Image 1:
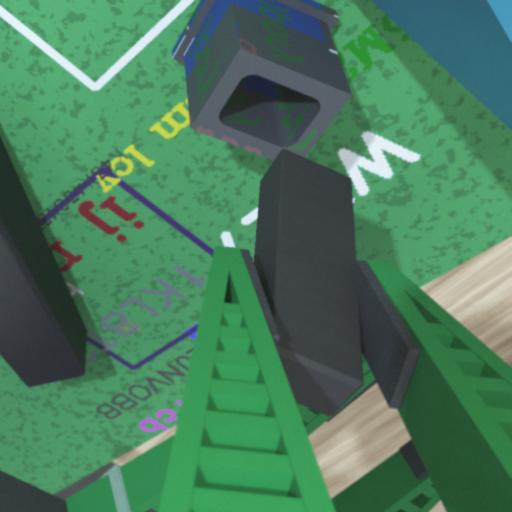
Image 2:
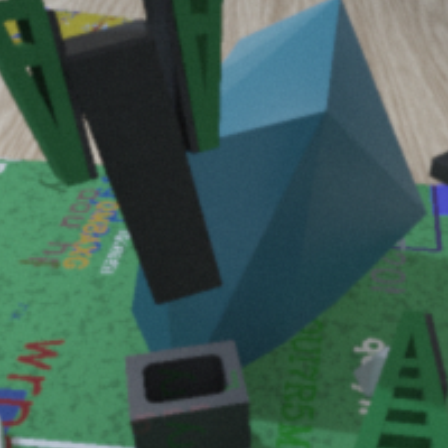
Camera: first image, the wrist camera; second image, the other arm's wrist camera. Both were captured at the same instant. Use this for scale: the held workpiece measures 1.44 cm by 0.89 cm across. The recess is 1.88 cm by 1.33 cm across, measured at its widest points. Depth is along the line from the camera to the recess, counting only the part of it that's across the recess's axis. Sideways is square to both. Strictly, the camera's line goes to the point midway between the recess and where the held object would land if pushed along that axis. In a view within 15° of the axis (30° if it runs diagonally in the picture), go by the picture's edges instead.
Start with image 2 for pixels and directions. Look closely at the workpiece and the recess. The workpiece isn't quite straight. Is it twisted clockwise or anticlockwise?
anticlockwise

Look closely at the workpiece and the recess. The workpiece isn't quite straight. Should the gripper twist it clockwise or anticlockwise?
clockwise

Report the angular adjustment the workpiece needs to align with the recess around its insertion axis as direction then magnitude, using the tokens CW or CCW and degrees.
CW 3

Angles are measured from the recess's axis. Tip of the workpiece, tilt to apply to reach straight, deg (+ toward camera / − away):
2°

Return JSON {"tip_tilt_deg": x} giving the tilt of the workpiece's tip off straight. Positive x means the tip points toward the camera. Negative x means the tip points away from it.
{"tip_tilt_deg": -2}

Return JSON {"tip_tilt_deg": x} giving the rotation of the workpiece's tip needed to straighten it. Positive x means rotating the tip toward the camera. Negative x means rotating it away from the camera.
{"tip_tilt_deg": 2}

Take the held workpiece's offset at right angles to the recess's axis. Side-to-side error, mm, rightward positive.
3 mm

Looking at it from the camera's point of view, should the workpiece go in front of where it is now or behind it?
front

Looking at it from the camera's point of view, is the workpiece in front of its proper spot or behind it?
behind

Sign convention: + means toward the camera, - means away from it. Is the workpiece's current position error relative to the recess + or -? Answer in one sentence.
The error is -.

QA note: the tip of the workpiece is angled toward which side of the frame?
Right

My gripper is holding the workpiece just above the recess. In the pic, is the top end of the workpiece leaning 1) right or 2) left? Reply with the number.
2

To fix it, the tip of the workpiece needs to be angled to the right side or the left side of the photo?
It needs to be angled to the left side.

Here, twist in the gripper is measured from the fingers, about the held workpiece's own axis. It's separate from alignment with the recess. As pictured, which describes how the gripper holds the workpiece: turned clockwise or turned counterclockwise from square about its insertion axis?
It's held turned clockwise from square.
